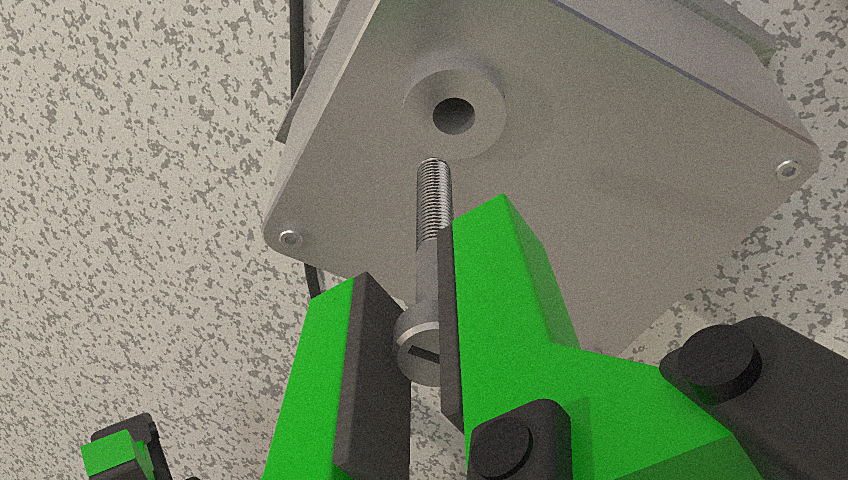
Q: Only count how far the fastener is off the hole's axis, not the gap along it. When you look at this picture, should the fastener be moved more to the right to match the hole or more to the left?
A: right
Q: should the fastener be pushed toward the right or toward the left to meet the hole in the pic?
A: toward the right
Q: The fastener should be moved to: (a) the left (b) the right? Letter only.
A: b
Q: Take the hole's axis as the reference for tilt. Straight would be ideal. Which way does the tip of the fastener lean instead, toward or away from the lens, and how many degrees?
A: Away from the lens, 5°
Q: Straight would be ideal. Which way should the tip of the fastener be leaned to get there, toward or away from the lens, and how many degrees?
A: Toward the lens, 5°
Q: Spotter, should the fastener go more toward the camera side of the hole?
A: Yes
